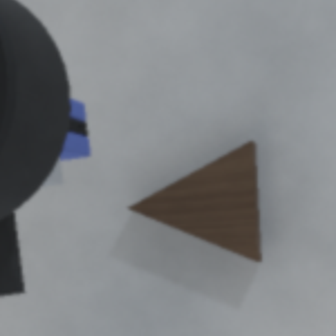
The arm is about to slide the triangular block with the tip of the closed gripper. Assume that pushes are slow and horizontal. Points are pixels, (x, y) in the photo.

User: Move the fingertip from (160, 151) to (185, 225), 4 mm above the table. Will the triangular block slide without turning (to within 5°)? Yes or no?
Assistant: No

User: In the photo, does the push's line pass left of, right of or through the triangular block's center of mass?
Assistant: Left of it

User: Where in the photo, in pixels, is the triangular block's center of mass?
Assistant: (214, 203)

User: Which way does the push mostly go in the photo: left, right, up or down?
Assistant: down
